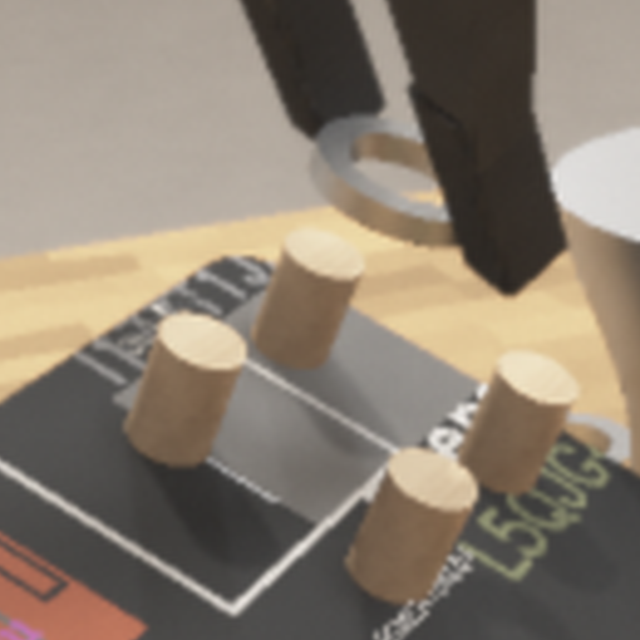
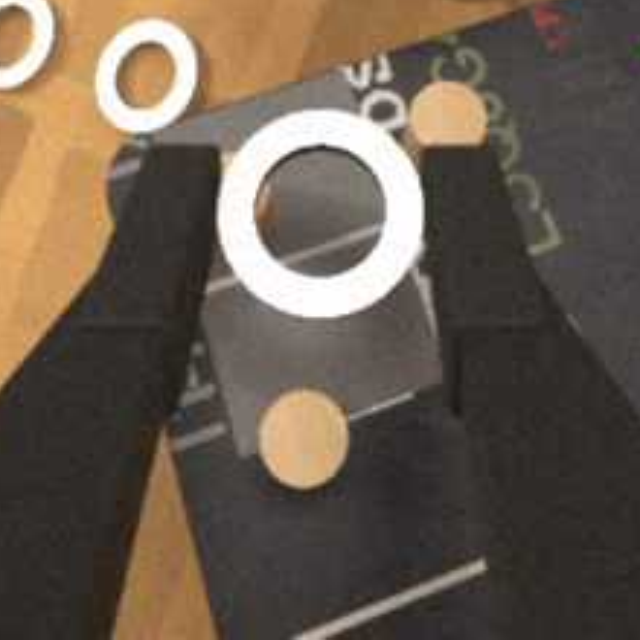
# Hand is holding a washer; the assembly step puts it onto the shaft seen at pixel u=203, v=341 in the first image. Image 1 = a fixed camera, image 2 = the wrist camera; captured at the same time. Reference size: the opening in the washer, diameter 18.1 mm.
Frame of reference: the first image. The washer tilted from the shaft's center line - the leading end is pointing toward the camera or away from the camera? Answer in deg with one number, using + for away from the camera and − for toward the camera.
-1
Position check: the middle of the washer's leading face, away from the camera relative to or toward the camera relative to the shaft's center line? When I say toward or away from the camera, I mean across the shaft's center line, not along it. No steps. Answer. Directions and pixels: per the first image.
away
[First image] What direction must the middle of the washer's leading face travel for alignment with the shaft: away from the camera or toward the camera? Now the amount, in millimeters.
toward, 20 mm
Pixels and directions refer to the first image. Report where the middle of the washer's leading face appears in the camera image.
(400, 195)
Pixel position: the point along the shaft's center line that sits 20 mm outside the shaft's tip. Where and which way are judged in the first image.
(246, 219)
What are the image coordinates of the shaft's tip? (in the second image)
(303, 437)
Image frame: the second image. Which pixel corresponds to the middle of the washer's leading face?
(321, 216)
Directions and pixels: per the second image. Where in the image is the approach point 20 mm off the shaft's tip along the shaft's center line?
(301, 436)
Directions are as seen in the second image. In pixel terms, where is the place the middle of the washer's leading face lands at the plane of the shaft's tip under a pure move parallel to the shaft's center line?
(320, 244)
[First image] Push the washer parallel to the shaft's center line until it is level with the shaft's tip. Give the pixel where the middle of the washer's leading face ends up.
(350, 317)
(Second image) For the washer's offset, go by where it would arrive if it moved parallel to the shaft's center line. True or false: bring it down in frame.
True
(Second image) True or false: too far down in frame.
False
